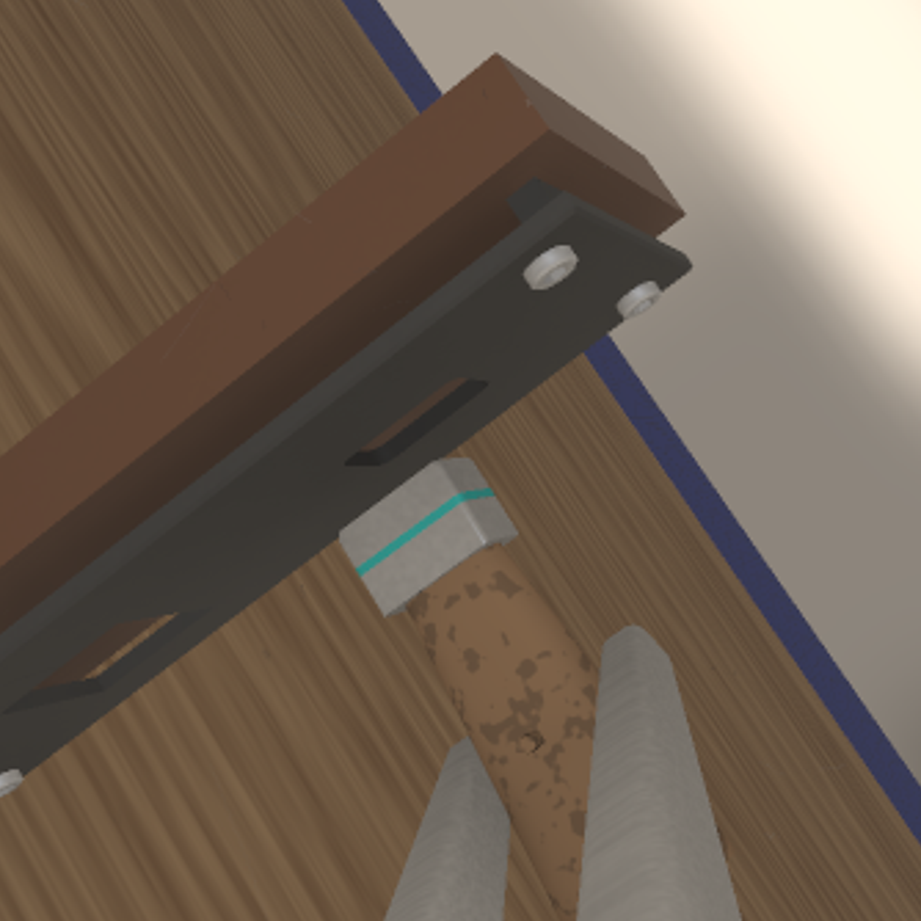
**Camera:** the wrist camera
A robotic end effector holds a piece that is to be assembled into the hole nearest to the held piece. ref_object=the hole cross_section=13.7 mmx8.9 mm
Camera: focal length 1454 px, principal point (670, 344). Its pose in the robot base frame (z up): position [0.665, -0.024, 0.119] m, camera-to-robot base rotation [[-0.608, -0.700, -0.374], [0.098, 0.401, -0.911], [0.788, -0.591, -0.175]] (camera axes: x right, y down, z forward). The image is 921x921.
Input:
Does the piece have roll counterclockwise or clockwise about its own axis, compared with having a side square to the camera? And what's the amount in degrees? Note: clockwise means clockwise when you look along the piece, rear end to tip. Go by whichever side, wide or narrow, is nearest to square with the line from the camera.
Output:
Counterclockwise, 24°
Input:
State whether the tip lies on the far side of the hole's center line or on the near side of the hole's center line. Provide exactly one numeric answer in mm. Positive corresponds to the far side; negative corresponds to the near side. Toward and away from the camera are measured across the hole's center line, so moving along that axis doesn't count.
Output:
-0.6
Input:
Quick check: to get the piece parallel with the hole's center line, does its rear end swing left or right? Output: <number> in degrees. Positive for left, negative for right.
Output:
0
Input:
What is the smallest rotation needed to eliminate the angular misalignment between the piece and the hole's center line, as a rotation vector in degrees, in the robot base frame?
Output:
[0, 1, -2]
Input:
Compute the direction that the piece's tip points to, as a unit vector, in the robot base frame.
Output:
[0.83, -0.55, 0.01]
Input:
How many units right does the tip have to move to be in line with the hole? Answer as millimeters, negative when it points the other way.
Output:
4.5
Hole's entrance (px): (417, 423)
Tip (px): (403, 494)
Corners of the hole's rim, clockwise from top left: (338, 466), (454, 377), (493, 382), (384, 466)
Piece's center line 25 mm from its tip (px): (551, 733)
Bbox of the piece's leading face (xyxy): [335, 456, 468, 534]
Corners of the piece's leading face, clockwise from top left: (335, 534), (434, 460), (468, 456), (373, 527)
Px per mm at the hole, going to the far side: 2.9
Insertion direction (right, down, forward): [-0.55, -0.80, 0.22]
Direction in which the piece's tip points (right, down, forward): [-0.55, -0.81, 0.19]
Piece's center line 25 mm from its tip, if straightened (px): (551, 733)
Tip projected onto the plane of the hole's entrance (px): (374, 448)
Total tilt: 2°
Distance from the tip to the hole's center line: 4.6 mm
